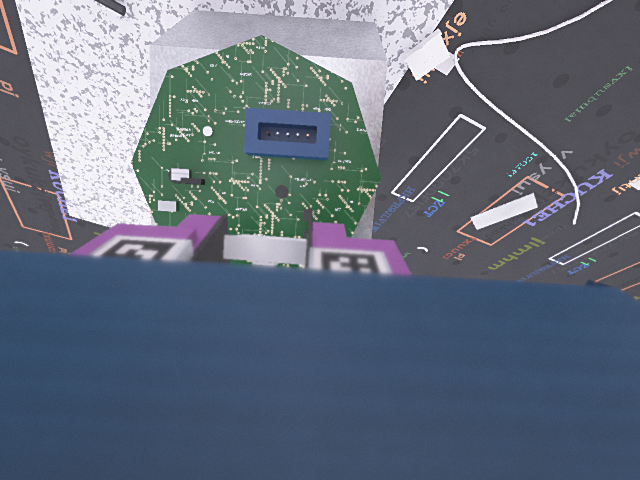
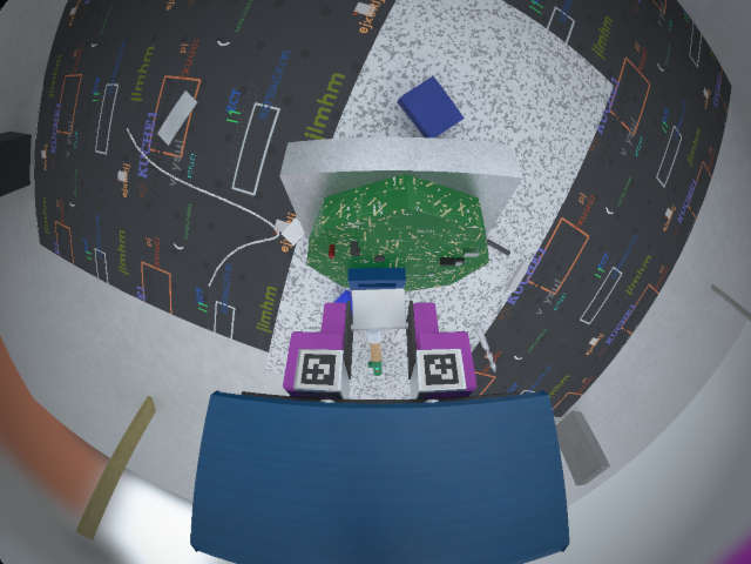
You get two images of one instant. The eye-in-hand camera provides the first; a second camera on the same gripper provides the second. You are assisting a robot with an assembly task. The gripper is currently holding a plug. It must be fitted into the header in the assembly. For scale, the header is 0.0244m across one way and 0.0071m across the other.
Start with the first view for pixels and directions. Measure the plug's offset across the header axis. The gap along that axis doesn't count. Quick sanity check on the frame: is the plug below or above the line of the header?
Below
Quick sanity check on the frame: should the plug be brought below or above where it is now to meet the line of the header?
Above
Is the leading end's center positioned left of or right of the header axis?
Left
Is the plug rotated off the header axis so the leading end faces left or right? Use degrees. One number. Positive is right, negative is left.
1
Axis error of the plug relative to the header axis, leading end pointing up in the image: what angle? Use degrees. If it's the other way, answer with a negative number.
-4
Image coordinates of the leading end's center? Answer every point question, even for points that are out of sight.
(274, 245)
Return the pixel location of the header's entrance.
(287, 132)
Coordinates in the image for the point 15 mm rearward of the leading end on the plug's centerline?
(266, 249)
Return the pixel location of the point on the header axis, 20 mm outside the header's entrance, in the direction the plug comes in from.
(281, 119)
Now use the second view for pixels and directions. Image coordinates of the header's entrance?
(376, 285)
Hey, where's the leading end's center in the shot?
(378, 291)
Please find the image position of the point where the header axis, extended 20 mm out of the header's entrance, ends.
(377, 316)
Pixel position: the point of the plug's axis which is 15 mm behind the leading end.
(379, 323)
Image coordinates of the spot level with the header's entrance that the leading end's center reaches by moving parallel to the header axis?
(377, 254)
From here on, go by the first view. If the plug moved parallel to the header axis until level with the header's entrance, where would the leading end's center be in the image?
(280, 238)
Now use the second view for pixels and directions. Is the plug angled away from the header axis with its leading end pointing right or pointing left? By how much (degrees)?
Left, 2°
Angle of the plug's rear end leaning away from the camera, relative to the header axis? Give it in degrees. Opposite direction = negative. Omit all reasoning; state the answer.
4
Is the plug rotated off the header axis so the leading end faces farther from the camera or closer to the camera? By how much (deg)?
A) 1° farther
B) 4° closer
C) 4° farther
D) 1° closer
B
